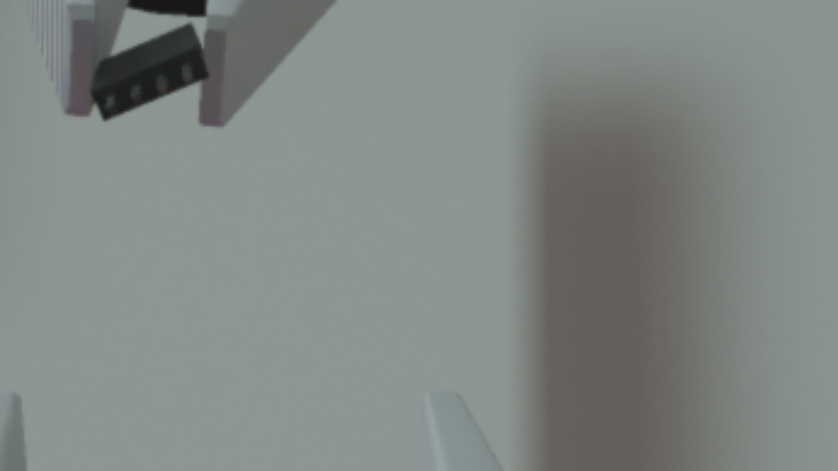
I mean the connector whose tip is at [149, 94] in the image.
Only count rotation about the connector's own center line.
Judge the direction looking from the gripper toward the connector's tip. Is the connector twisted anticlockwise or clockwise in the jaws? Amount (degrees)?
Clockwise, 27 degrees

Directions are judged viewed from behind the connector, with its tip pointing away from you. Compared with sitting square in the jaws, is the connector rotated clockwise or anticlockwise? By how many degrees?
Clockwise, 27 degrees
